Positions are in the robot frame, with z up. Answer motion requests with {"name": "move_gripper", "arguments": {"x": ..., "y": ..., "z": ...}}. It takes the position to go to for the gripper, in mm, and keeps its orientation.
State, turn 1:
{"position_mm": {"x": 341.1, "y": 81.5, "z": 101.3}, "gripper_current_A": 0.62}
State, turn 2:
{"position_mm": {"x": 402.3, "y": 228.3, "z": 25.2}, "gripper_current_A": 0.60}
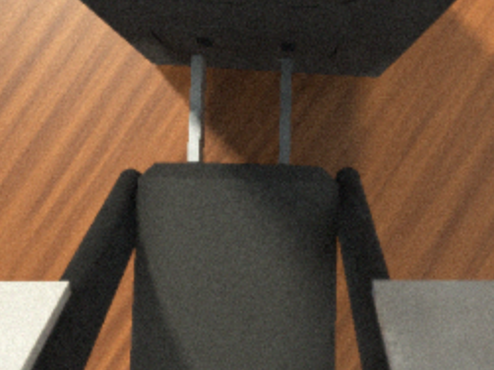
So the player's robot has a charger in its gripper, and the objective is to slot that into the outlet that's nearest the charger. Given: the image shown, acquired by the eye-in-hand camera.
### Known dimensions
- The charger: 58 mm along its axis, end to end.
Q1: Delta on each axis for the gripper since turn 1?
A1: {"x": 61.2, "y": 146.8, "z": -76.1}

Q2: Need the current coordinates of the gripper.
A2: {"x": 402.3, "y": 228.3, "z": 25.2}
